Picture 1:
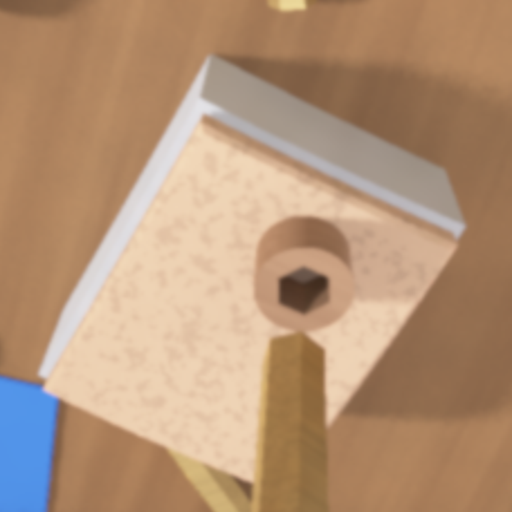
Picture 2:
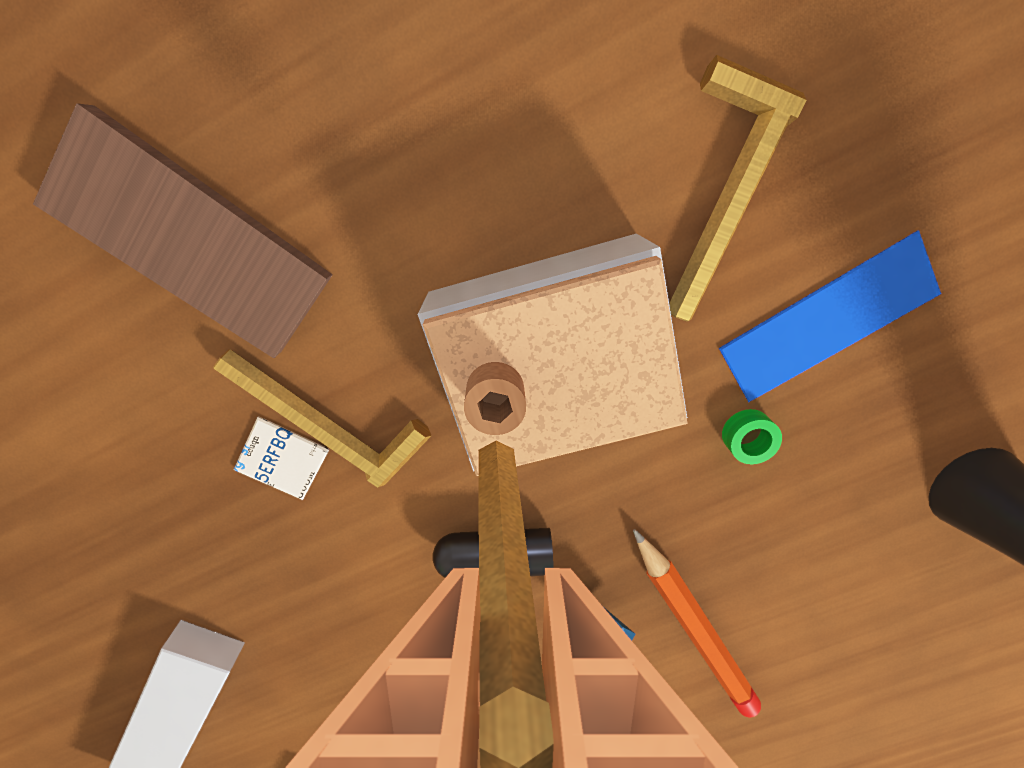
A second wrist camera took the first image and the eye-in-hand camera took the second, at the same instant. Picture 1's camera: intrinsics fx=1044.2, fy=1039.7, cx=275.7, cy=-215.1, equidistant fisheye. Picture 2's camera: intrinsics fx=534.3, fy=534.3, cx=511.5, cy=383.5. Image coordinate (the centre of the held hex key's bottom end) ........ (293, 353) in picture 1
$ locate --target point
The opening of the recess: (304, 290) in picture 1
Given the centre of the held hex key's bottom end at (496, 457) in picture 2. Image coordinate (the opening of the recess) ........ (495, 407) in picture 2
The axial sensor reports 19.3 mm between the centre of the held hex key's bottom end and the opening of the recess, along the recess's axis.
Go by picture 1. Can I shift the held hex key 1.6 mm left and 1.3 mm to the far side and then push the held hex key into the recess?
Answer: Not yet. That move goes the wrong way. Turn the held hex key 15° counterclockwise, as seen from its tail end. Move the held hex key 1.6 mm right and 1.3 mm to the far side. Then push it straight in.
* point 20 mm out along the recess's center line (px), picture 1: (306, 363)
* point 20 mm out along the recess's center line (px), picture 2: (494, 450)
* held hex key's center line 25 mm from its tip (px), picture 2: (501, 535)
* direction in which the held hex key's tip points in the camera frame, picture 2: [-0.06, -0.39, 0.92]
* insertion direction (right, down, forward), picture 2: [-0.03, -0.39, 0.92]
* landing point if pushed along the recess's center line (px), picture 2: (496, 415)
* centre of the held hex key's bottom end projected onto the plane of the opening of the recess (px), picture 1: (292, 283)

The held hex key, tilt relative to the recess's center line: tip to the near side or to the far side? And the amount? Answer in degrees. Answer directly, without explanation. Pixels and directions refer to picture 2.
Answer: 0°
